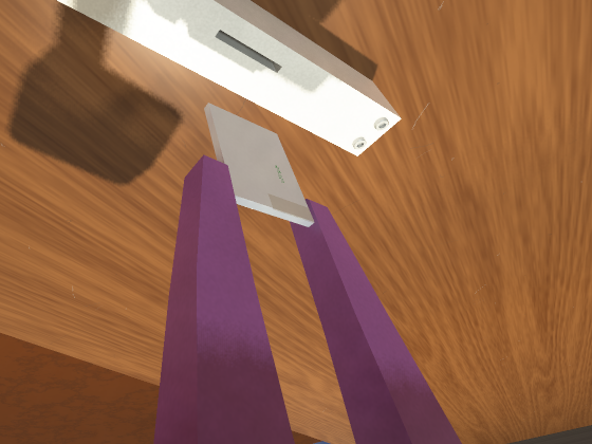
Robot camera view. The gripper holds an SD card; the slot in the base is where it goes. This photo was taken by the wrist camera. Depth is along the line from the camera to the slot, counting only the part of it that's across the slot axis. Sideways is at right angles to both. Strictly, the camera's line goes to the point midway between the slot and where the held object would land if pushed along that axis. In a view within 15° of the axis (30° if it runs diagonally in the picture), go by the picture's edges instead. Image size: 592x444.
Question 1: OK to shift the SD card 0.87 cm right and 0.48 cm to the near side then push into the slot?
Yes. It's already straight, so go ahead.
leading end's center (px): (242, 121)
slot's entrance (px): (249, 52)
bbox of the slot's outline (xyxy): [214, 29, 282, 73]
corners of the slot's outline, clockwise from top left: (219, 29), (282, 66), (277, 73), (214, 36)
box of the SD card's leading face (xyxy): [203, 102, 276, 138]
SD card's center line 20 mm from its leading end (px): (260, 173)
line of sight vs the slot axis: 31°
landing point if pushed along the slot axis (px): (227, 75)
